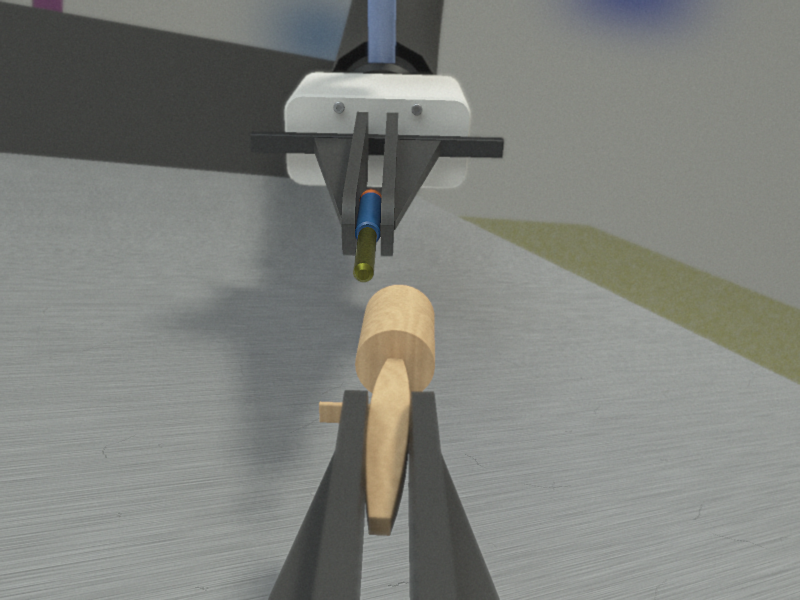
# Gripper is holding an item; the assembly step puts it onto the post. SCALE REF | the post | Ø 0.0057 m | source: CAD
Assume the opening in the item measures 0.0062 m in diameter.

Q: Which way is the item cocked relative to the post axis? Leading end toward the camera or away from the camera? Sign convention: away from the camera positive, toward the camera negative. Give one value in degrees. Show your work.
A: If it were straight, the item would be seen about 28° from end-on
It's seen about 25° from end-on
Its rear end leans 28 - 25 = 3° toward the camera, so its leading end points away from the camera
Final answer: 3
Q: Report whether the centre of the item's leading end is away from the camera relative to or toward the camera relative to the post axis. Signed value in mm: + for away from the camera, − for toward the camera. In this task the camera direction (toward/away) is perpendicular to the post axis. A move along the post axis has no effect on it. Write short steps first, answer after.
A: Leading end at (399, 316), post at (363, 274)
Gap along the axis ≈ 17.9 mm
Pushed straight on, it lands at (399, 285)
Its miss has a component of 9.1 px away from the camera
Scale that way ≈ 3.37 px/mm
Offset = 9.1 / 3.37 = 2.7 mm
Final answer: 2.7
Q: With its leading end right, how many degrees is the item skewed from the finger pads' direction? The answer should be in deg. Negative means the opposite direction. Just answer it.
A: 2
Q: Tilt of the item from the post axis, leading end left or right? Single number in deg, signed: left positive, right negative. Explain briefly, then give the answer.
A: Leading end at (399, 316)
50 mm back along its center line: (388, 432)
If it were straight, that would be at (399, 441)
The difference has a component of 11.9 px left
At about 5.42 px/mm, that's 11.9 / 5.42 = 2.2 mm
Its rear end leans asin(2.2 / 50) = 3° that way, so its leading end points right
Final answer: -3
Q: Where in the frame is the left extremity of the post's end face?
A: (357, 274)
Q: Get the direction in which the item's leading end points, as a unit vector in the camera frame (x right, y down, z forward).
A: [0.04, -0.41, 0.91]
